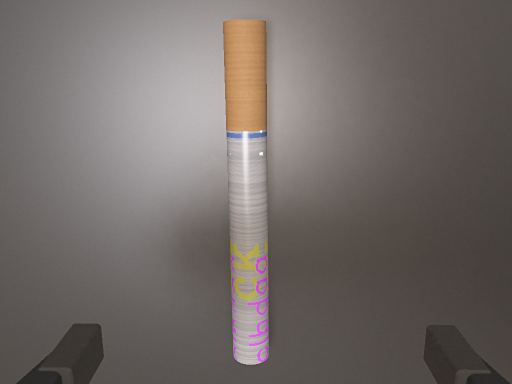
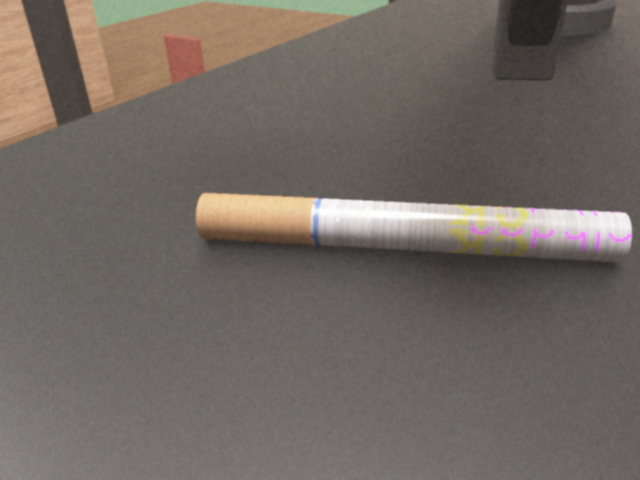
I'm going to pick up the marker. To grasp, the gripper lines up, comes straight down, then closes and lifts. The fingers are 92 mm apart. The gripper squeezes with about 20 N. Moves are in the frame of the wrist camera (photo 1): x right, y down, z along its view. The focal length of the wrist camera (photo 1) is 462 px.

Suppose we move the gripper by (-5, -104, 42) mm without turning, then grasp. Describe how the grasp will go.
It's held firmly, and lifts cleanly.

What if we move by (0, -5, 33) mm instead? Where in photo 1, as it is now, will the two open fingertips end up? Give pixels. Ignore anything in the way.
(133, 296) and (390, 297)

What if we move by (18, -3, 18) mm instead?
(176, 312) and (459, 313)

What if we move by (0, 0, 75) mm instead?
(158, 287) and (363, 288)

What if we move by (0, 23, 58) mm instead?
(149, 352) and (372, 353)

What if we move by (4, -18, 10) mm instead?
(125, 271) and (423, 272)
